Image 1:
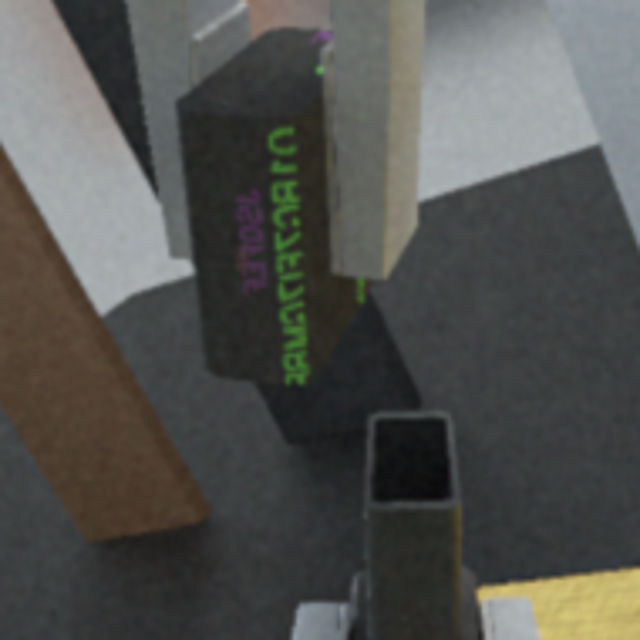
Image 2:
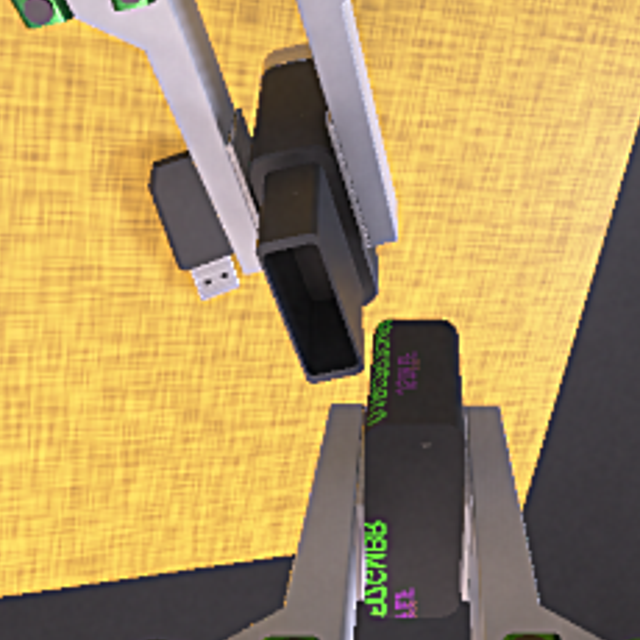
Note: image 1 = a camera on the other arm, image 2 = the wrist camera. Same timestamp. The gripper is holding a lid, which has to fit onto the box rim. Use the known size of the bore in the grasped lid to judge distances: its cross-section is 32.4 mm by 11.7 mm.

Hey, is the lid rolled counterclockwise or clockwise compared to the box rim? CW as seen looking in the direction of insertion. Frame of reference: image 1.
Clockwise

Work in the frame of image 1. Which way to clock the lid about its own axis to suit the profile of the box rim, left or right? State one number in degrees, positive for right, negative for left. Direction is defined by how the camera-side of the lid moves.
14.0

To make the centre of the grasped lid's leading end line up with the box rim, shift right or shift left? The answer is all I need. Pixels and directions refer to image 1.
Right

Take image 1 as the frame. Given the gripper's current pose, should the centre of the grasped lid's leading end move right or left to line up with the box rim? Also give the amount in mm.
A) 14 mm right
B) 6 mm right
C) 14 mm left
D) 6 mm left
A

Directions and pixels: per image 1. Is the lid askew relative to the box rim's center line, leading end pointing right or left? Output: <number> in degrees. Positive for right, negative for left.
-0.3

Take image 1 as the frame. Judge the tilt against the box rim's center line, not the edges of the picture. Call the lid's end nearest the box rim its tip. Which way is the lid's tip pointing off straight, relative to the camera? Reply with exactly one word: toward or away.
away

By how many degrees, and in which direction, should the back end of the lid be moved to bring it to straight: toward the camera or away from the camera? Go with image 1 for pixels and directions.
10.9°, away from the camera

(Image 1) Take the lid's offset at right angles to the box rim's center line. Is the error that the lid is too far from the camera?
Yes

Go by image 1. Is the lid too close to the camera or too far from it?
Too far
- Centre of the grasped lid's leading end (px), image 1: (297, 318)
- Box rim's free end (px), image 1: (411, 456)
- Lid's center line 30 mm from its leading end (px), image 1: (282, 85)
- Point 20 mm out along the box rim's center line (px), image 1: (407, 298)
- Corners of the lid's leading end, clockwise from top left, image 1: (287, 259), (383, 268), (310, 389), (196, 376)
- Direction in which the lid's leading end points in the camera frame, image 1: [-0.02, 0.83, 0.55]
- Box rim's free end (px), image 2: (312, 312)
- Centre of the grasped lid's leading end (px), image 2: (415, 408)
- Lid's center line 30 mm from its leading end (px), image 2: (414, 516)
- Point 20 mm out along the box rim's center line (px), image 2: (309, 388)
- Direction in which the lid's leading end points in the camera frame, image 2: [-0.07, -0.44, 0.89]
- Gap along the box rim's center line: 14 mm
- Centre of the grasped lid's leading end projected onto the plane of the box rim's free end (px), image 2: (411, 357)
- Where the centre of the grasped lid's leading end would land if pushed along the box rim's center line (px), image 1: (303, 418)

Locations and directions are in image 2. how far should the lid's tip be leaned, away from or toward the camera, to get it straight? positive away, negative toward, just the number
-10.3°

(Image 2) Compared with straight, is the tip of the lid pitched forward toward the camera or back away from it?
The tip is pitched back away from the camera.

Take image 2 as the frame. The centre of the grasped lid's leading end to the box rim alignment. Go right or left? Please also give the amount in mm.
Left, 17 mm

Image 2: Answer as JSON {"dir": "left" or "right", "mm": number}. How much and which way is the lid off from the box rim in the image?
{"dir": "right", "mm": 17}
